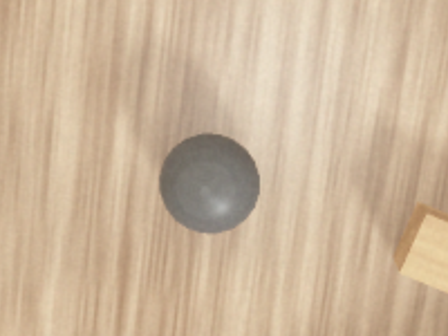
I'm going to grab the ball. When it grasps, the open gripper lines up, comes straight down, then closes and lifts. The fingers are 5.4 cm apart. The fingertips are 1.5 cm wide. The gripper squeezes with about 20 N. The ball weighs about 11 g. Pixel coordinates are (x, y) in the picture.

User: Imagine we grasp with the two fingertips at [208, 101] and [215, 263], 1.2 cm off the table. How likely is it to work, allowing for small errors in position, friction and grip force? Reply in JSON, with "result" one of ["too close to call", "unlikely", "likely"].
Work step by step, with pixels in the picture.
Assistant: Way in: clear.
The fingers overlap it by 2.1 cm from their tips.
Width at the pads: 3.2 cm
Once gripped, the pads press on it head-on.
Weight: about 11 g
Center of mass: [210, 183], 0.0 cm horizontally from the middle of where it's gripped
The pads can hold that.
Answer: {"result": "likely"}
